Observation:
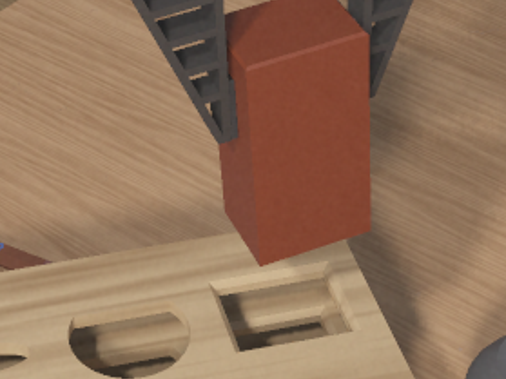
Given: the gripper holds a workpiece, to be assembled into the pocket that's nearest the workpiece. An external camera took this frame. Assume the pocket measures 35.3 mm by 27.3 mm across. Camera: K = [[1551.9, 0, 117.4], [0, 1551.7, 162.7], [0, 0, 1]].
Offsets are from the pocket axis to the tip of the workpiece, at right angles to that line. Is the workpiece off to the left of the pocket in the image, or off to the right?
It's off to the right.
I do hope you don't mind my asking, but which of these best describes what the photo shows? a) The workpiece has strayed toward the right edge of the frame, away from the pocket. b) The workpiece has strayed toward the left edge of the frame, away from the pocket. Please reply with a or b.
a
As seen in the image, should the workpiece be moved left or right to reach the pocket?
Left
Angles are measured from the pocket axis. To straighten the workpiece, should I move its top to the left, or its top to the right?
Top to the right
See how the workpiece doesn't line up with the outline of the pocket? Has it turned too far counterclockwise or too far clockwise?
counterclockwise
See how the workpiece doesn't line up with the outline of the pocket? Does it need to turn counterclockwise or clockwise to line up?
clockwise
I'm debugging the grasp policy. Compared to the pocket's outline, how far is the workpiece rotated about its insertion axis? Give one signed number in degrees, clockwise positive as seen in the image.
-7°
